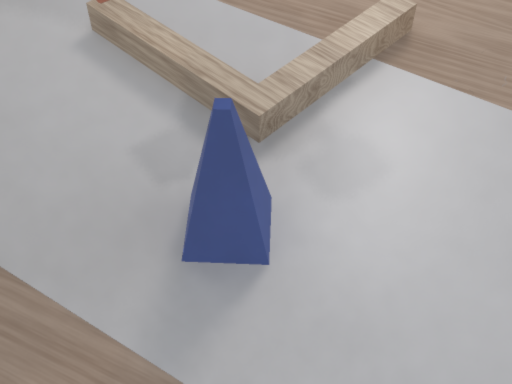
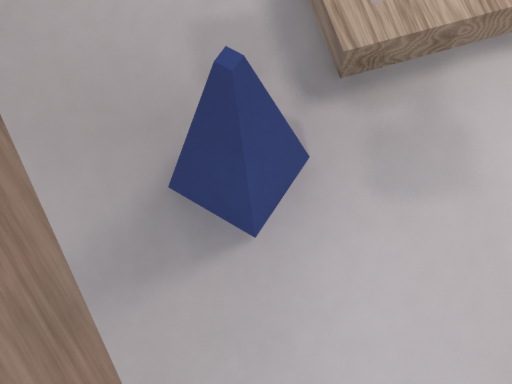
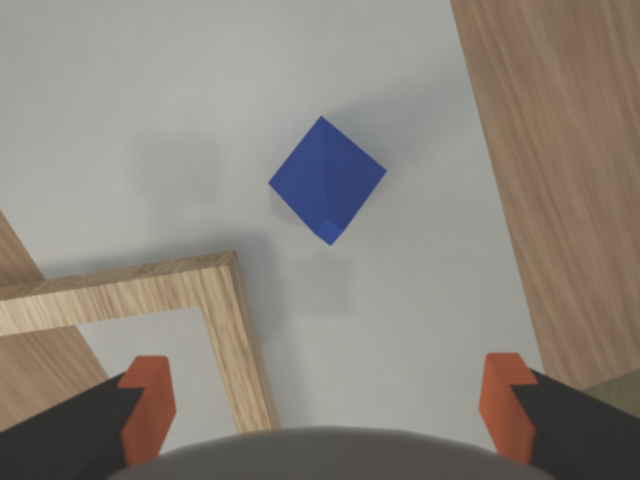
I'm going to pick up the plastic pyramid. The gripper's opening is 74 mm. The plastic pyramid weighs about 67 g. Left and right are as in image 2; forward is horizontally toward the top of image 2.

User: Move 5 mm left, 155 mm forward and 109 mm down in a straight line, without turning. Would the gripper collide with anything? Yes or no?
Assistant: No
